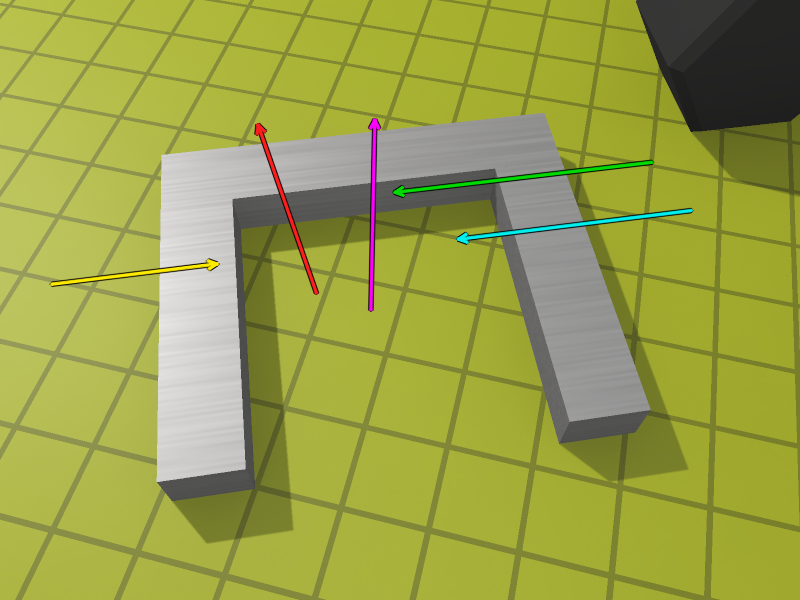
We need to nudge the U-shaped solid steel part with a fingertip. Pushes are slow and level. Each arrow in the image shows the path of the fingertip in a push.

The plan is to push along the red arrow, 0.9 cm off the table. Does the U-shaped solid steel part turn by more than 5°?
Yes.
